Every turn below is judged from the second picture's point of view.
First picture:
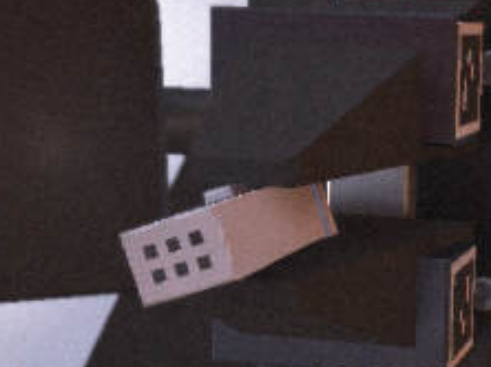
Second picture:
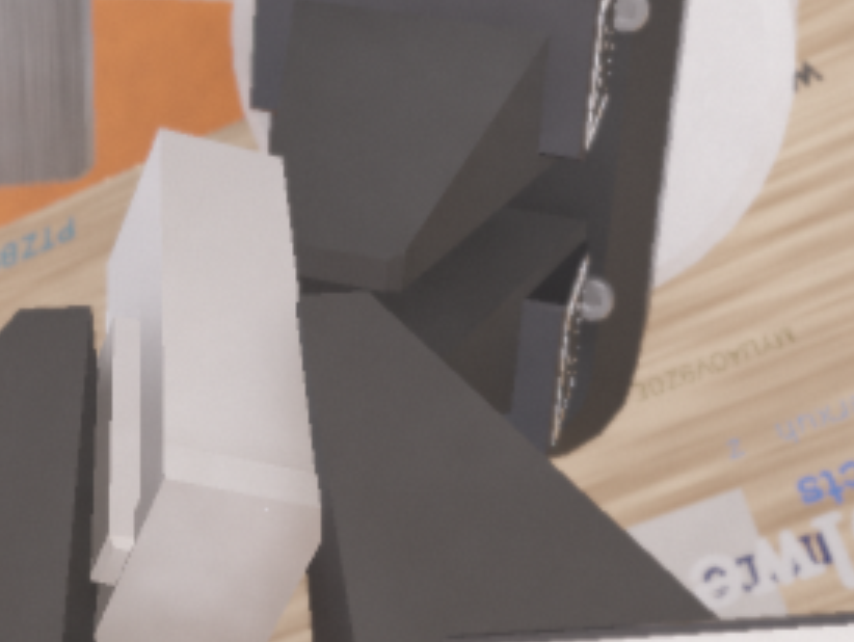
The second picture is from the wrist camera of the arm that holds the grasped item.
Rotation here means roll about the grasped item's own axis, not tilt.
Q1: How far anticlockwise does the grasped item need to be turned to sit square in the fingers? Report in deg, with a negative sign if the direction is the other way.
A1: 20
